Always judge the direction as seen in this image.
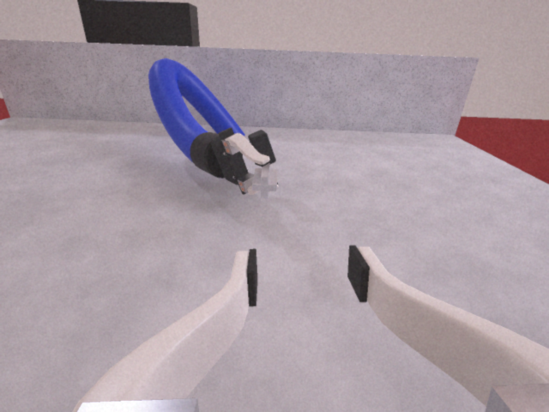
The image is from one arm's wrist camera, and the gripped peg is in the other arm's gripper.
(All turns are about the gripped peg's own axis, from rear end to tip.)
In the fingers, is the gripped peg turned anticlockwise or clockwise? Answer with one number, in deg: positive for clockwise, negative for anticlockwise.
18
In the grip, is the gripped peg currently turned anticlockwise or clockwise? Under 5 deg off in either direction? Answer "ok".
Clockwise
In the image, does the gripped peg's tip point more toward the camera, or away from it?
Toward
